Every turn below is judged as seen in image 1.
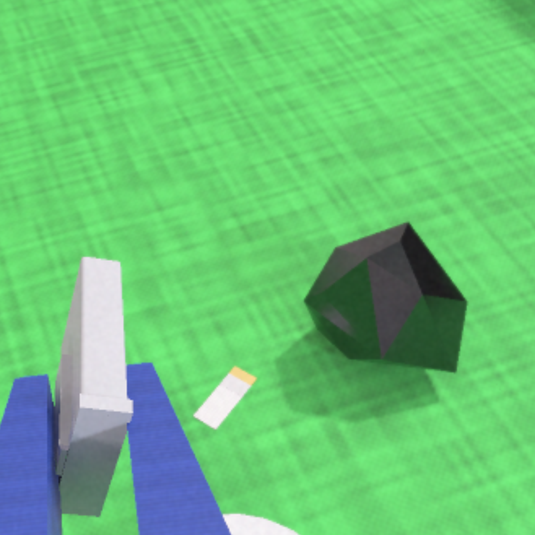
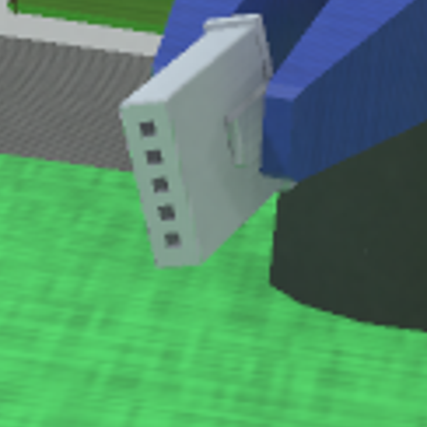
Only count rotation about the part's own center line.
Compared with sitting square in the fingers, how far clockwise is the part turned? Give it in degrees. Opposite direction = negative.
16
